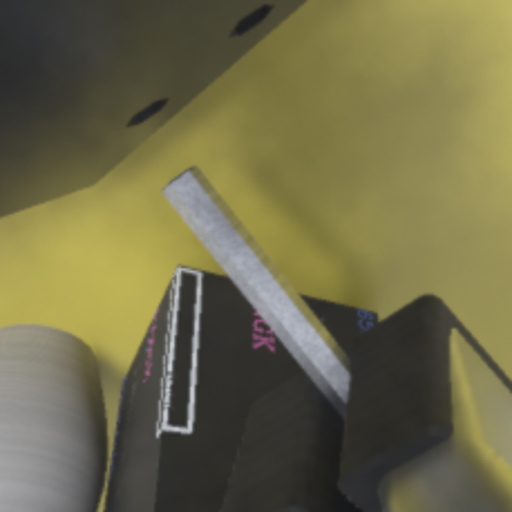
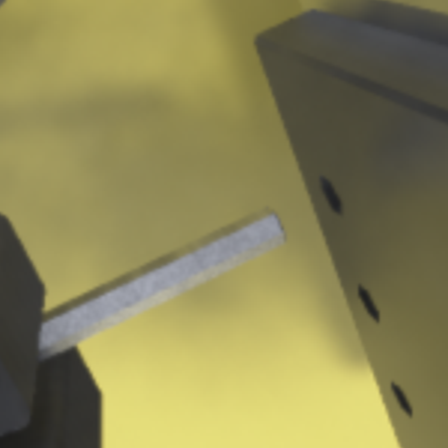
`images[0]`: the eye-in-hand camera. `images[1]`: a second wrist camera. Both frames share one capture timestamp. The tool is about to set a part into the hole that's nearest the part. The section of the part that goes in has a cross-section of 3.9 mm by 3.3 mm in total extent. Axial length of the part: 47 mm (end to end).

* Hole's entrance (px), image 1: (147, 112)
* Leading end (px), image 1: (178, 177)
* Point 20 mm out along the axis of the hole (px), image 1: (281, 290)
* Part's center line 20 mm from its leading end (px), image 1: (315, 349)
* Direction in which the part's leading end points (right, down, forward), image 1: [-0.59, -0.79, -0.15]
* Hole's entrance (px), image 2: (331, 195)
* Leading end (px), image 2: (278, 223)
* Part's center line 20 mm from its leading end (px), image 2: (81, 317)
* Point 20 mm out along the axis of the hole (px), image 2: (146, 290)
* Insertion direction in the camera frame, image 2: [0.87, -0.44, 0.21]
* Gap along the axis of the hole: 6.3 mm
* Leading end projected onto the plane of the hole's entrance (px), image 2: (335, 194)
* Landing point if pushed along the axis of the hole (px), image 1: (134, 118)
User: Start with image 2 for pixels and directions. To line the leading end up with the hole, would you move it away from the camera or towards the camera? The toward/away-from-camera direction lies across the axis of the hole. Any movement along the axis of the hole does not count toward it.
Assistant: Away
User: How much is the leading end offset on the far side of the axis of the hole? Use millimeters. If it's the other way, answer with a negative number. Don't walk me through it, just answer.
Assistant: -1.5
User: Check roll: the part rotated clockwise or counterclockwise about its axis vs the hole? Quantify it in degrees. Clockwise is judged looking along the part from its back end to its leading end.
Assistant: Clockwise, 3.4°
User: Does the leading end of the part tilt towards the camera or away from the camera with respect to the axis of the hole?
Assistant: Towards
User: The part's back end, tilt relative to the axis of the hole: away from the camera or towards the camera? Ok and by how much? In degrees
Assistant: Away, 2.6°
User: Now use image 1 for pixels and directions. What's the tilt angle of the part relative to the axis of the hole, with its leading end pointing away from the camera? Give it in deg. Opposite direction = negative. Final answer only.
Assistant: -2.6
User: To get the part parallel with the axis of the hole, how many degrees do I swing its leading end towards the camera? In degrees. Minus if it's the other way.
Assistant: -2.6
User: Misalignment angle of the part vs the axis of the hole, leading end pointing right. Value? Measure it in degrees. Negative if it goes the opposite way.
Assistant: -1.4
